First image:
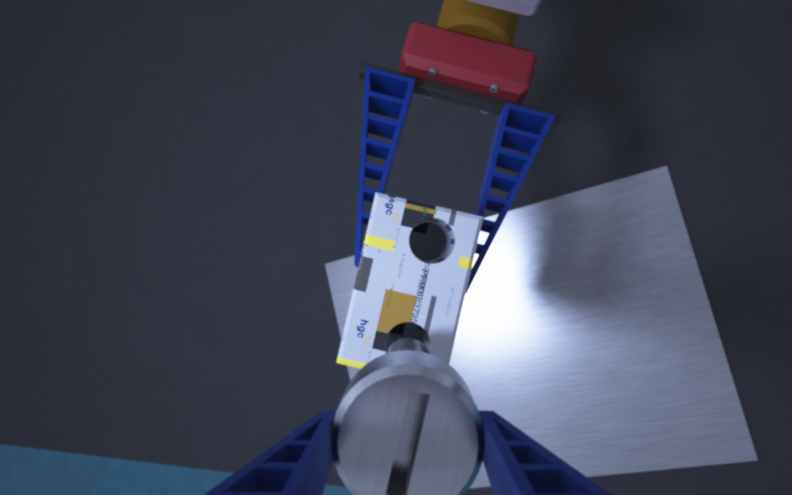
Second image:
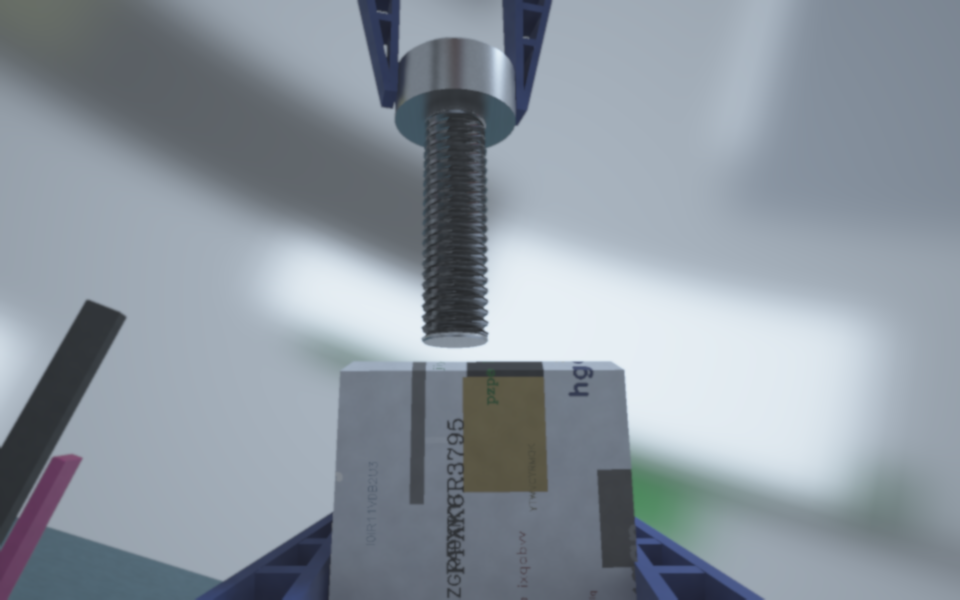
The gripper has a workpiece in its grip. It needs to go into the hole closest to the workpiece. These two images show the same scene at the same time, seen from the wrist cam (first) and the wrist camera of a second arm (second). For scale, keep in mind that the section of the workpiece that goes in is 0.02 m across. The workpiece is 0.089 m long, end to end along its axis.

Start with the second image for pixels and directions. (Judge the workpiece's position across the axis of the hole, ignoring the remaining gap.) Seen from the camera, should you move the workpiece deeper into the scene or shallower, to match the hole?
Shallower

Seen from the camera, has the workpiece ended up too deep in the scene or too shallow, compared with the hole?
Too deep

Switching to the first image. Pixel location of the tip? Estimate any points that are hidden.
(407, 360)

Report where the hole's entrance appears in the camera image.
(407, 345)

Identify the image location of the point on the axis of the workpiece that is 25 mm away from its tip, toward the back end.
(407, 376)

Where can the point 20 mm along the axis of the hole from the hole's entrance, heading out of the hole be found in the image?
(407, 354)

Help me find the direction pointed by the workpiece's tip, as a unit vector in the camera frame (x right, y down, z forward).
[0.02, -0.01, 1.00]

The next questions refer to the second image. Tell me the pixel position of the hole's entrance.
(457, 395)

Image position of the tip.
(455, 342)

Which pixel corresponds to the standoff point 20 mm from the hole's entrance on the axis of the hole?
(457, 324)

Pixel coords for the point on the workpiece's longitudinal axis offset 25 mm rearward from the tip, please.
(455, 259)

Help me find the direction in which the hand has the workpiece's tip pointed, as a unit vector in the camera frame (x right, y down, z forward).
[0.01, 0.97, -0.25]

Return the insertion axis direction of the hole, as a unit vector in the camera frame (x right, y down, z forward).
[0.01, 0.97, -0.25]

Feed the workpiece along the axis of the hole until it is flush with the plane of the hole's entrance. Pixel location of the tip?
(455, 396)

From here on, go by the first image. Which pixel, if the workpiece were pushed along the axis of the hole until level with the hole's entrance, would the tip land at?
(407, 352)
